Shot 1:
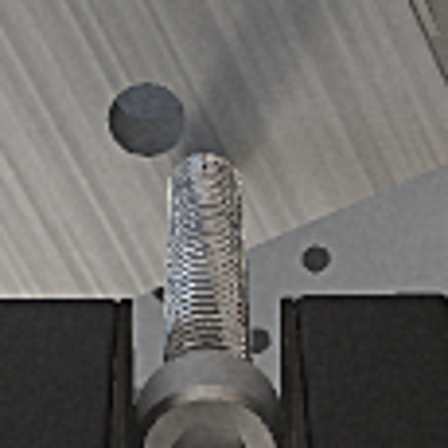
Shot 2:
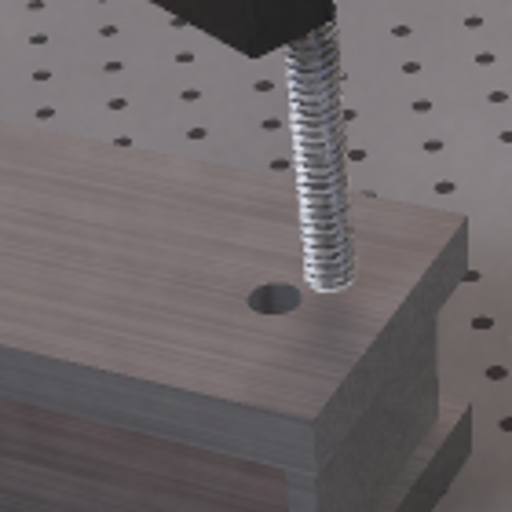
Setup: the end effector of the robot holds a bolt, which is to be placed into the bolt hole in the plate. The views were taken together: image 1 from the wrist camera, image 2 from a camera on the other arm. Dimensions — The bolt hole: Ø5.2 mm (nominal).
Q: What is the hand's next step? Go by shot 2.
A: Move the bolt 5 mm to the left and 1 mm away from the viewer. Then guide it straight in.
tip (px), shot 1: (204, 186)
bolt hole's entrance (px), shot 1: (147, 120)
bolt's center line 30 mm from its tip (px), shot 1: (208, 396)
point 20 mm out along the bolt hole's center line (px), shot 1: (141, 252)
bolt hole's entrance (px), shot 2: (274, 298)
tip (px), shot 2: (330, 280)
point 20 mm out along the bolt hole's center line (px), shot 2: (261, 116)
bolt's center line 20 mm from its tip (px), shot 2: (315, 91)
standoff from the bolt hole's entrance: 2 mm
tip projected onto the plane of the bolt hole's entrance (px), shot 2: (331, 299)
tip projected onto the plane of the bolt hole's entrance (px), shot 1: (204, 173)
